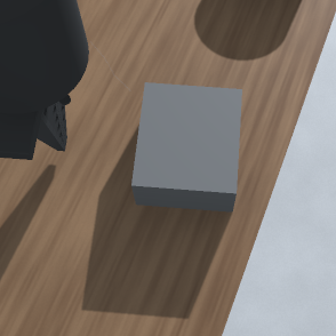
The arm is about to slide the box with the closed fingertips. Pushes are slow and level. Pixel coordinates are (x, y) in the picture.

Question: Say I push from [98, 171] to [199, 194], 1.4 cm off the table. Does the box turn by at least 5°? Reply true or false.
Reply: true
